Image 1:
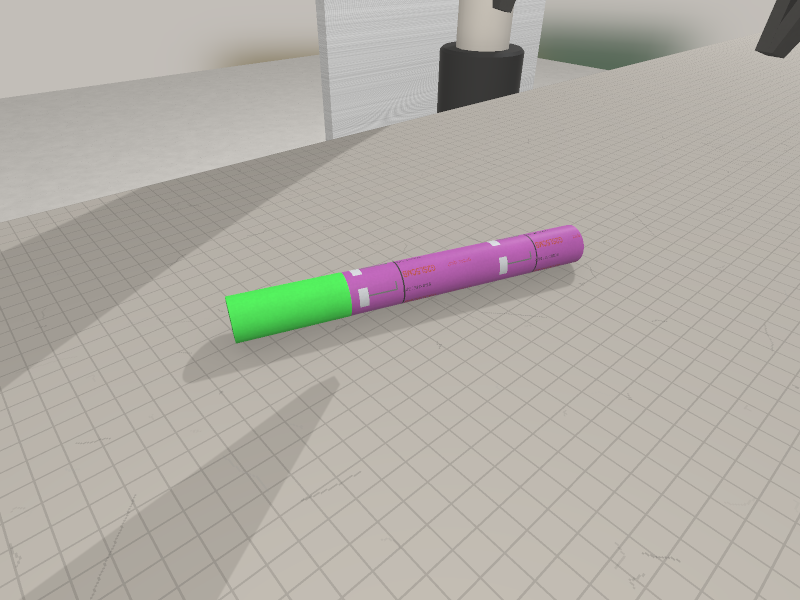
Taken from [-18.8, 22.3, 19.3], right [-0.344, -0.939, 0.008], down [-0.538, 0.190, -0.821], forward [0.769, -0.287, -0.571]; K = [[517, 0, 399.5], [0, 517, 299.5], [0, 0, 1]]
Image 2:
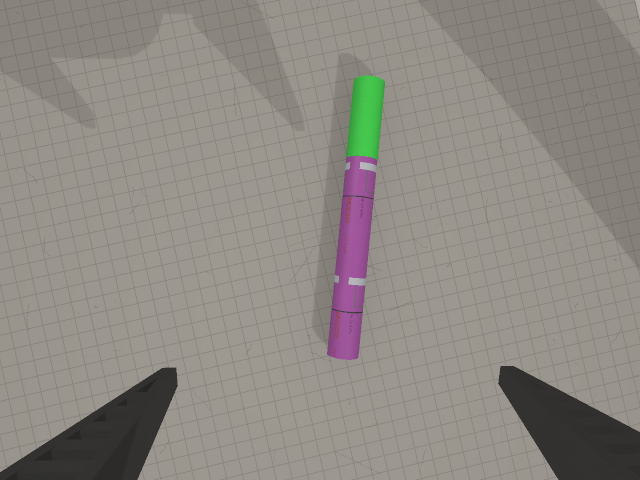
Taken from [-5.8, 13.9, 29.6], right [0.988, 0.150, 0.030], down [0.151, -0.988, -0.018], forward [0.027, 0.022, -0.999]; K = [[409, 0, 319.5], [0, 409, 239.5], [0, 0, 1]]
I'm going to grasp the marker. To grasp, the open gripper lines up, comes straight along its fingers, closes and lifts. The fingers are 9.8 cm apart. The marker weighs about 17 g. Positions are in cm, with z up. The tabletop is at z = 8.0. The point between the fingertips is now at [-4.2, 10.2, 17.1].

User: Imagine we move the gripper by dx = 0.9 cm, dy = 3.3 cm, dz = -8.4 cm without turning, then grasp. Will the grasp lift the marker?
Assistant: Yes.
